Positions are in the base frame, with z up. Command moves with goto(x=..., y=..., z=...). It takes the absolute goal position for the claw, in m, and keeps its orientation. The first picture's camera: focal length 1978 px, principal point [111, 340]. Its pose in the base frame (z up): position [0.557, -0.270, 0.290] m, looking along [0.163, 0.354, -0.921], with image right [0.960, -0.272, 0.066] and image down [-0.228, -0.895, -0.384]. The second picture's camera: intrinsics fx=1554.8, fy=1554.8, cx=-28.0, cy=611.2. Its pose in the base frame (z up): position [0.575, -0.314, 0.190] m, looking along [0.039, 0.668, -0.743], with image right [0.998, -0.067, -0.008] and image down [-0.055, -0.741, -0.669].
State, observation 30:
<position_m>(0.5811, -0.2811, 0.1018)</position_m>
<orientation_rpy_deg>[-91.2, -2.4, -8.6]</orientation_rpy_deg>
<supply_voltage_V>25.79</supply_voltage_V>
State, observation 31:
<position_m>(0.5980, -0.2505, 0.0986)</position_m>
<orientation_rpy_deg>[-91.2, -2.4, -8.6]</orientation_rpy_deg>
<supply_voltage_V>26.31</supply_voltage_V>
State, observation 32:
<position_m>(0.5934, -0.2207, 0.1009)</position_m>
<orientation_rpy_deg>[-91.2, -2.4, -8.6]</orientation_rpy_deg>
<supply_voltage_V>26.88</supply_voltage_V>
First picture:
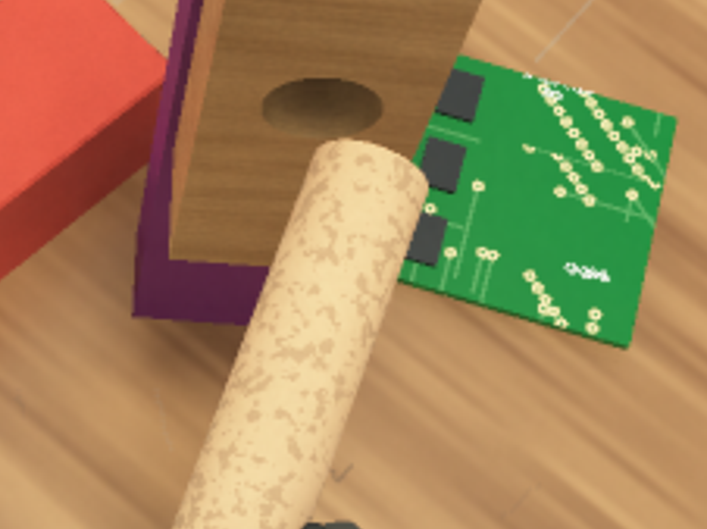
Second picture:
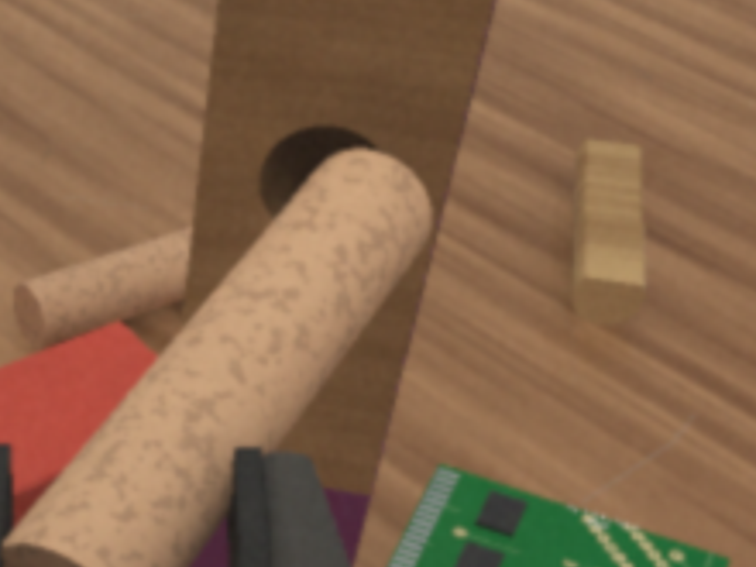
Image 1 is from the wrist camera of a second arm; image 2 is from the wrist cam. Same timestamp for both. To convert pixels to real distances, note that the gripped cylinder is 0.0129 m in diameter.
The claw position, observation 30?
(0.5811, -0.2811, 0.1018)
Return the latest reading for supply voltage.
26.88 V
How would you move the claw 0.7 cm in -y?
goto(x=0.5934, y=-0.2277, z=0.1009)
